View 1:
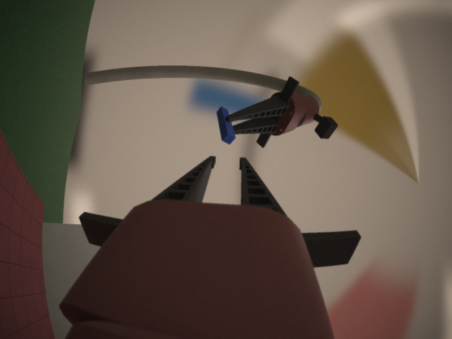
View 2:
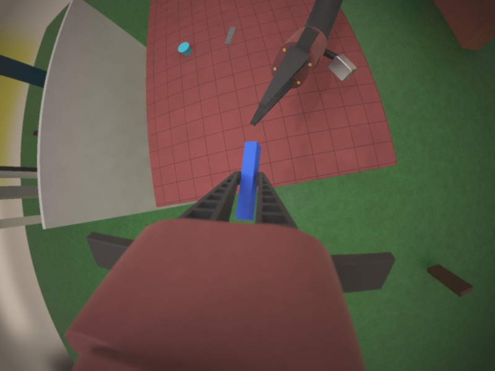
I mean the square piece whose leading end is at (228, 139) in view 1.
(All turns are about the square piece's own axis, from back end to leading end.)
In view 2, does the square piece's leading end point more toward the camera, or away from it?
Away

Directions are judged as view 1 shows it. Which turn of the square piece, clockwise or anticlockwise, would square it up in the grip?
Anticlockwise

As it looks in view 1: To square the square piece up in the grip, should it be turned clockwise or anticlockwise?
Anticlockwise

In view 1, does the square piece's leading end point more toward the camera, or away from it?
Toward
